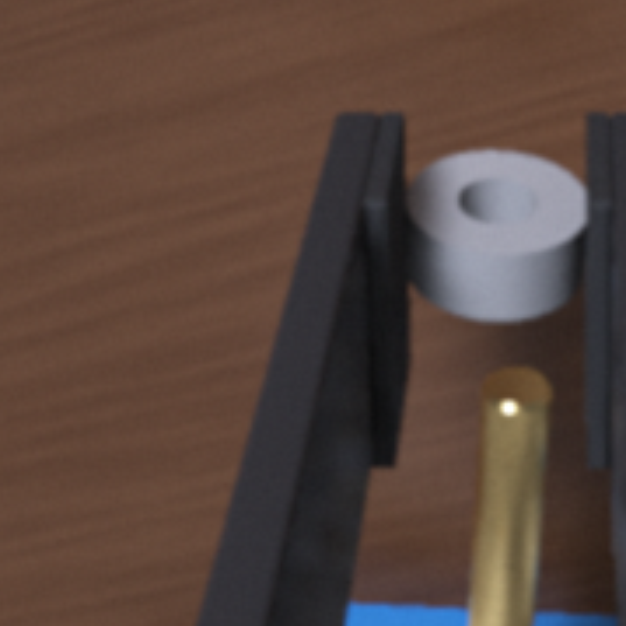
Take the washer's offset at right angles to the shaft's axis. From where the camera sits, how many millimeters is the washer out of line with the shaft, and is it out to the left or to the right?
3 mm, to the left

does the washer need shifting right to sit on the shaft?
yes

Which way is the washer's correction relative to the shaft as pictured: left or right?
Right

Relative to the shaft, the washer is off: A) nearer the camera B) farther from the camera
A
